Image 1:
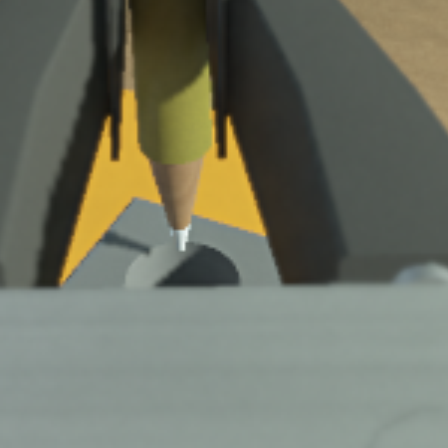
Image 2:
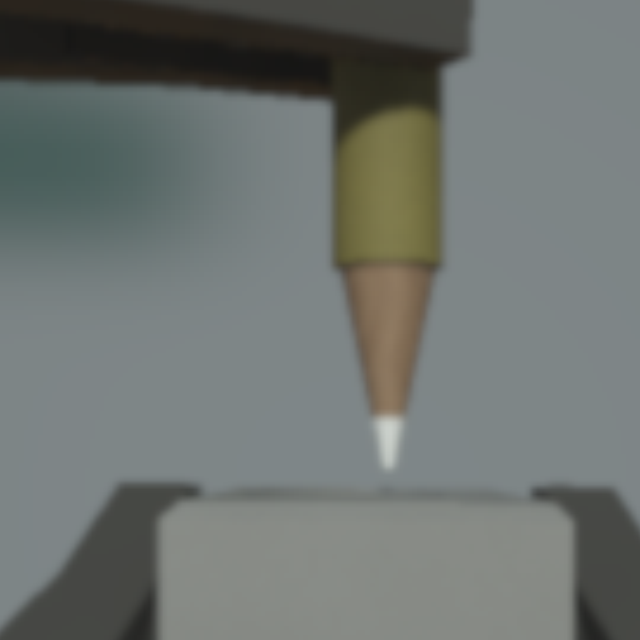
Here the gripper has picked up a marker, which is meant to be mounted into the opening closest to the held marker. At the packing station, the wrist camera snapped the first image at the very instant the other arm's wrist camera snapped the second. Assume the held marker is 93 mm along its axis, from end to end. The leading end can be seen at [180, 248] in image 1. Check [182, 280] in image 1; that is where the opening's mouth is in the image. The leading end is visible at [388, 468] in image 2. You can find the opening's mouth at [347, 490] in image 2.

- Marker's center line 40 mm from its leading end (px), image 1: [169, 37]
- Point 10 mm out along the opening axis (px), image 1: [181, 230]
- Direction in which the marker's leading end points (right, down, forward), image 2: [0.00, 1.00, 0.00]
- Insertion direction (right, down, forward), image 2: [-0.01, 1.00, 0.02]
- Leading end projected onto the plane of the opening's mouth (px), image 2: [388, 490]
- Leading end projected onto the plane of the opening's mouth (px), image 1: [181, 260]
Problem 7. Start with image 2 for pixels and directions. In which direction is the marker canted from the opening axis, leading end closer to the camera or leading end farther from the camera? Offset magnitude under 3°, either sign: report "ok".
ok
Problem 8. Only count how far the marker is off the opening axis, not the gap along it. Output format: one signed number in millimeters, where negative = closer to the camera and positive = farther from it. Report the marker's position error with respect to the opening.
2.3
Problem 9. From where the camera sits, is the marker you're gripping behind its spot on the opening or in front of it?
Behind
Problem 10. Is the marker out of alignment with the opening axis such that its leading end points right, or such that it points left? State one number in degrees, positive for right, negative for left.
1
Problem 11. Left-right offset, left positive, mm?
-4.3 mm
